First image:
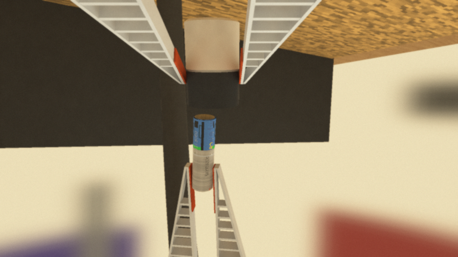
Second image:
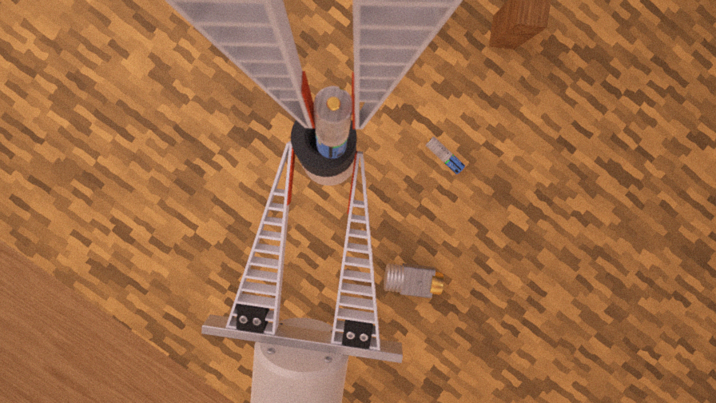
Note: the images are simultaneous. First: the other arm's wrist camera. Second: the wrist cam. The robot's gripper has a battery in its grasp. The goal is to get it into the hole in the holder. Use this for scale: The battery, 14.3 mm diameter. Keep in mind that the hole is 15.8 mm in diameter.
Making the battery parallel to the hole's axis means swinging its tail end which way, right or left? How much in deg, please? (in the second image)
3.8° left
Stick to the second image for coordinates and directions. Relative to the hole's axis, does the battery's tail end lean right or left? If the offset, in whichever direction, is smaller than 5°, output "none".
none
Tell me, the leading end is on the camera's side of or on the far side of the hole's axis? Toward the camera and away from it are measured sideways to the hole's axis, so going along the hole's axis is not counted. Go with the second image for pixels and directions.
Camera's side
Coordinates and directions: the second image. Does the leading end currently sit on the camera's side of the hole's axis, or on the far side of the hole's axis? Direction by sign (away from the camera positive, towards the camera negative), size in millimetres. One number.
-6.5
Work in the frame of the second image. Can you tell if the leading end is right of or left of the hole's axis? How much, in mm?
3.0 mm right
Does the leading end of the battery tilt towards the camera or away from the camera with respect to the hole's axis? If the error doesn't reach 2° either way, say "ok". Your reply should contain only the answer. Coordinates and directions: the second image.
ok
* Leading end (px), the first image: x=204, y=116
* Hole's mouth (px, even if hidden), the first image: x=213, y=103
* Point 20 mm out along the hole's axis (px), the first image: x=213, y=133
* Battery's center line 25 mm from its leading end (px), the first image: x=203, y=153
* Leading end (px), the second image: x=331, y=144
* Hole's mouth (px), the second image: x=323, y=136
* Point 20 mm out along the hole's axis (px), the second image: x=320, y=124
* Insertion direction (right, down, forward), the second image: [-0.01, 0.13, 0.99]
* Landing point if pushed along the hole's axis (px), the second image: x=332, y=148
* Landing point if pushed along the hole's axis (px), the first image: x=204, y=105
